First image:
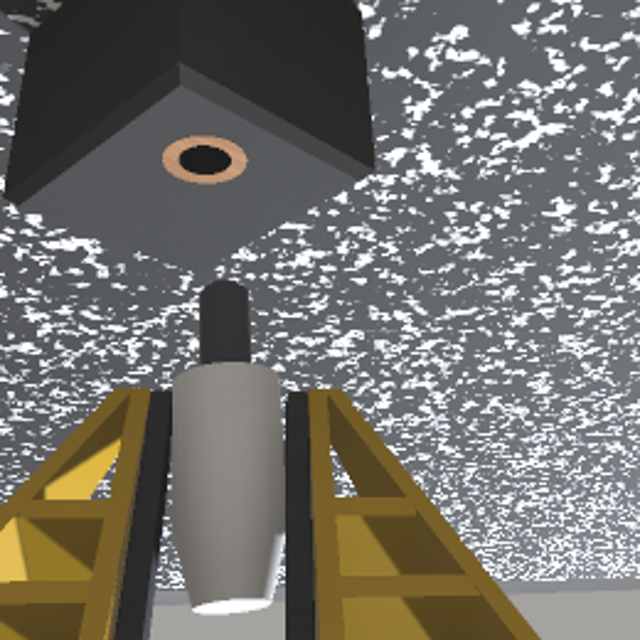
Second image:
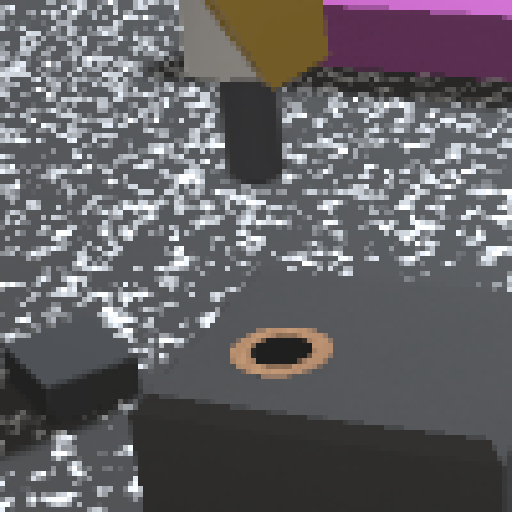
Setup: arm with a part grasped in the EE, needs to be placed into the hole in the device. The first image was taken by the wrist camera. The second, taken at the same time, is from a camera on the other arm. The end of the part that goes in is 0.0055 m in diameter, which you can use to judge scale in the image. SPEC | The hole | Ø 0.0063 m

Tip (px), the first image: (224, 287)
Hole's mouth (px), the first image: (204, 160)
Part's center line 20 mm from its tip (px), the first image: (228, 469)
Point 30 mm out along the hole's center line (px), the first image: (197, 402)
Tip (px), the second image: (257, 178)
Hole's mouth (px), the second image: (281, 350)
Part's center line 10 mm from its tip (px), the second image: (247, 74)
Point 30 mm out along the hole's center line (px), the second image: (254, 49)
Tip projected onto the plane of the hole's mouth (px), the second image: (272, 340)
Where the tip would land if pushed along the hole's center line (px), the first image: (226, 160)
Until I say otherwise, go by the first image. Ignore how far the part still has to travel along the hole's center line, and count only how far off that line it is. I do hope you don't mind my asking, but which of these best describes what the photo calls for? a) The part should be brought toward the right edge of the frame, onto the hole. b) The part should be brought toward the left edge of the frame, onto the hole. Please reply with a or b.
b
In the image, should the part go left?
Yes
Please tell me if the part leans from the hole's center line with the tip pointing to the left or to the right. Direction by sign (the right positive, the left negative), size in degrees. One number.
-2.1
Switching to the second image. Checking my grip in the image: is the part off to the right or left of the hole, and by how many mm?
Left, 0.8 mm
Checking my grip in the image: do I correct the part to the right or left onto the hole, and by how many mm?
Right, 0.8 mm
